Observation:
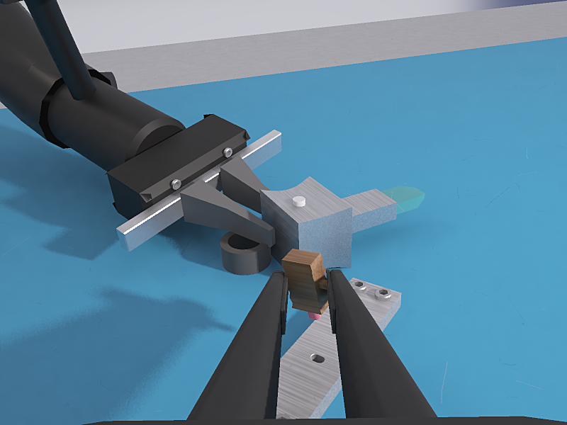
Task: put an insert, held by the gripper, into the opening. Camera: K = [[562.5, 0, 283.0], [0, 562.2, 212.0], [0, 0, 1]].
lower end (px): (314, 317)
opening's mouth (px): (317, 358)
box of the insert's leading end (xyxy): [309, 314, 320, 320]
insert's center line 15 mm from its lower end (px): (306, 282)
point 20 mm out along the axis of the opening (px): (316, 312)
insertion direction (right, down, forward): [0.04, 0.87, 0.48]
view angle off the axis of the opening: 47°
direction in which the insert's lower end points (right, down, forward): [0.20, 0.86, 0.46]
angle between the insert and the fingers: 72°
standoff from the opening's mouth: 11 mm
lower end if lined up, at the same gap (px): (317, 334)
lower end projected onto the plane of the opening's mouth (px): (315, 340)
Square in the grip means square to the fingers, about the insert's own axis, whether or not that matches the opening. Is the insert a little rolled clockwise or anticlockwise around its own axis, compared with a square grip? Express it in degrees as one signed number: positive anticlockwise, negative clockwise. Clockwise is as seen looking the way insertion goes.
-31
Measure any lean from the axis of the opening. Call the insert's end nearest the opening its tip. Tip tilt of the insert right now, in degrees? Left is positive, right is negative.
-9°
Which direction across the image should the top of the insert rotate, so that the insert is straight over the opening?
Right
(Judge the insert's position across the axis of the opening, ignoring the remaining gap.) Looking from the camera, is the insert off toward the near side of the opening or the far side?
Far side
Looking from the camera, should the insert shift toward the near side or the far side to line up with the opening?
Near side
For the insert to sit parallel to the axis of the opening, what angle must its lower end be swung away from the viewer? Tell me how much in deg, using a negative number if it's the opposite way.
0
